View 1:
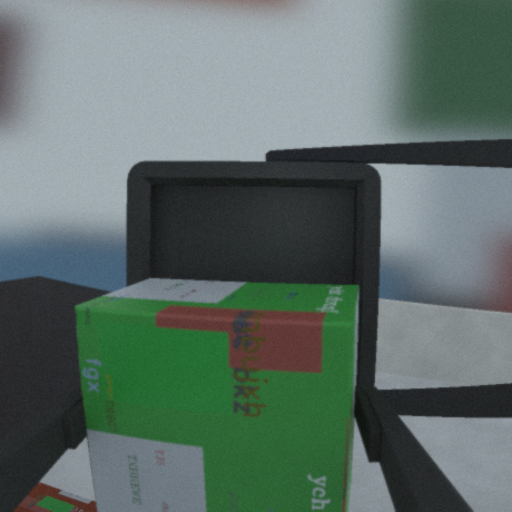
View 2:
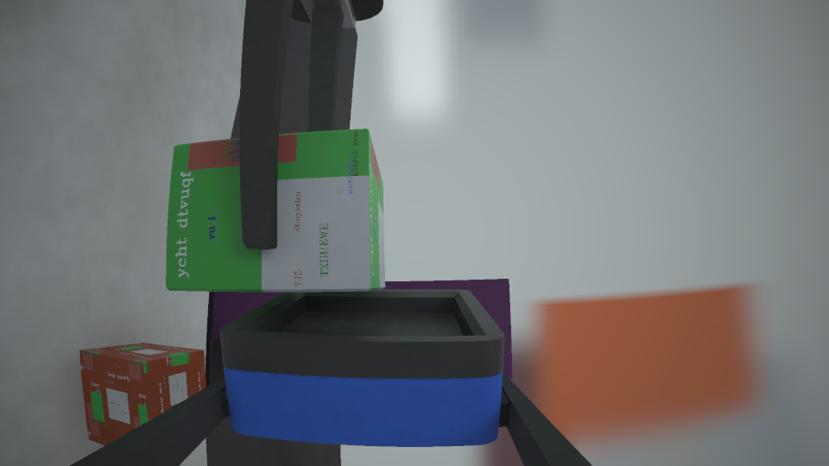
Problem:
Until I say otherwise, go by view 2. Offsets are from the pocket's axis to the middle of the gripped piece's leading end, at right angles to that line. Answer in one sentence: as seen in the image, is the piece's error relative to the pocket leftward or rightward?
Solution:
Its error is leftward.

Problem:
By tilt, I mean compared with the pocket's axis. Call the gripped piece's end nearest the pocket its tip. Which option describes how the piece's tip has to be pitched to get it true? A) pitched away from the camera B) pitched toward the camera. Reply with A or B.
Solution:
A

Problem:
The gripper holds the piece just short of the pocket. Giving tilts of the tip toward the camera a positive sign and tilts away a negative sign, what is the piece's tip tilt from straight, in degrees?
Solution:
+9°
